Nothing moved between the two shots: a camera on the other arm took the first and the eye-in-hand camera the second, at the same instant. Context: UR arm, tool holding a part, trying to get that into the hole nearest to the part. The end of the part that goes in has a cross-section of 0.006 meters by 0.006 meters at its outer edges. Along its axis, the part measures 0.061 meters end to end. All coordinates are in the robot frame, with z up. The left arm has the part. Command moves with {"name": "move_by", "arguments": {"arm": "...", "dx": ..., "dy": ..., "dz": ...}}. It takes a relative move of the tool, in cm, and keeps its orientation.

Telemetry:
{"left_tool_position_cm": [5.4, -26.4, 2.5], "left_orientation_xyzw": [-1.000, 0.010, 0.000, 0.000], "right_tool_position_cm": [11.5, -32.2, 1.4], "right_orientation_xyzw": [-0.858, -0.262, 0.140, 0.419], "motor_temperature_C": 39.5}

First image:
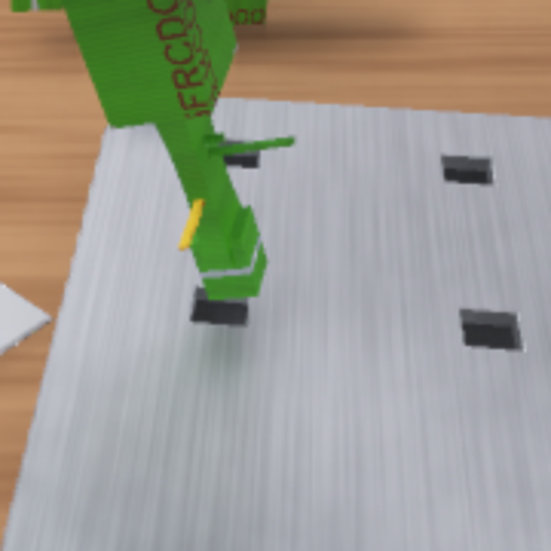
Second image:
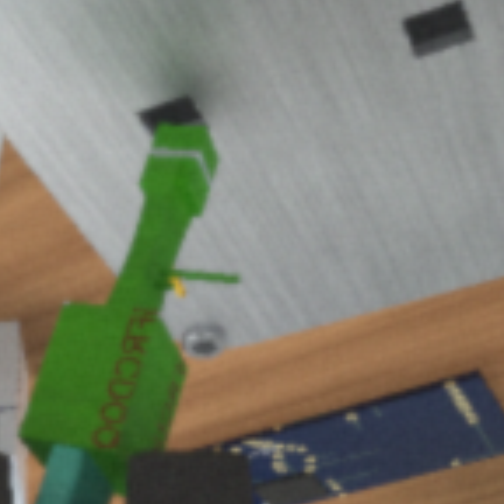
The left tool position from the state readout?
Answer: [5.4, -26.4, 2.5]
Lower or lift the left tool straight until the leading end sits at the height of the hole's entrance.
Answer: {"name": "move_by", "arguments": {"arm": "left", "dx": 0.0, "dy": 0.0, "dz": -0.4}}
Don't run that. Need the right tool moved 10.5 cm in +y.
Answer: {"name": "move_by", "arguments": {"arm": "right", "dx": 0.0, "dy": 10.5, "dz": 0.0}}
